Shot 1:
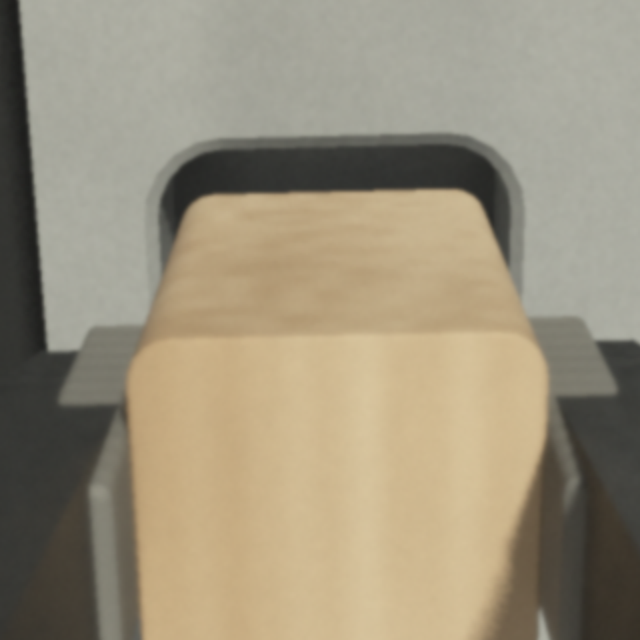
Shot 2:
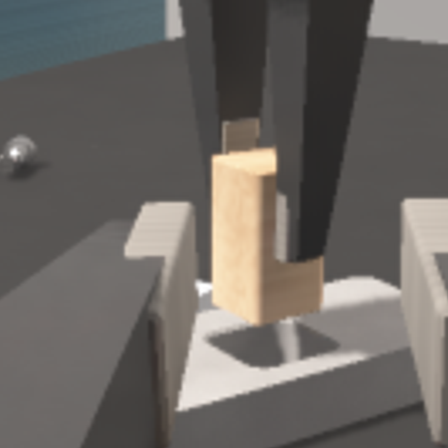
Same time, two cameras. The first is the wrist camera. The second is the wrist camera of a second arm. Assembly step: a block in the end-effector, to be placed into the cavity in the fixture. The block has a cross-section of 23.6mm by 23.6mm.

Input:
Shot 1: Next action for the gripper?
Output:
It's lined up and straight, so push it straight in.
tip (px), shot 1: (334, 341)
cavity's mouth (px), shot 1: (335, 325)
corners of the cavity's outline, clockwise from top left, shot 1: (153, 153), (514, 144), (504, 485), (171, 490)
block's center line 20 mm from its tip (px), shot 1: (335, 419)
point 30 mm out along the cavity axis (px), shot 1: (337, 437)
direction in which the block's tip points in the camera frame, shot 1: [0.03, -0.41, 0.91]
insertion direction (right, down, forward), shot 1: [0.03, -0.41, 0.91]
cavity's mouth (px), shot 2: (271, 341)
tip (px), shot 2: (267, 305)
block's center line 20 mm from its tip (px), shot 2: (267, 237)
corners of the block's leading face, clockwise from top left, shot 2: (208, 301), (276, 285), (326, 309), (256, 326)
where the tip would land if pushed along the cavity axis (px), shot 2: (266, 342)
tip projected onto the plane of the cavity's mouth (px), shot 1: (334, 306)
